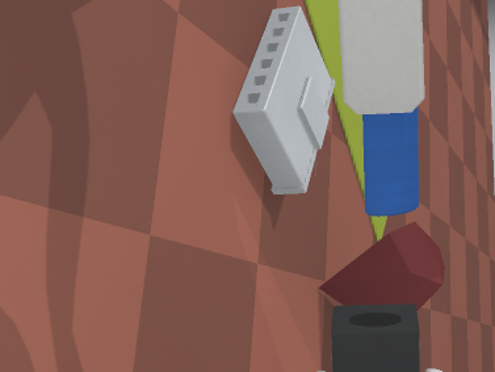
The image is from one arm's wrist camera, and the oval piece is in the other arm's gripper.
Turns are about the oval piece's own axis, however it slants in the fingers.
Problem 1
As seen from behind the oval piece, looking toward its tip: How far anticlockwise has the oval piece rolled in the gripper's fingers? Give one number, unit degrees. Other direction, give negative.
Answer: 18
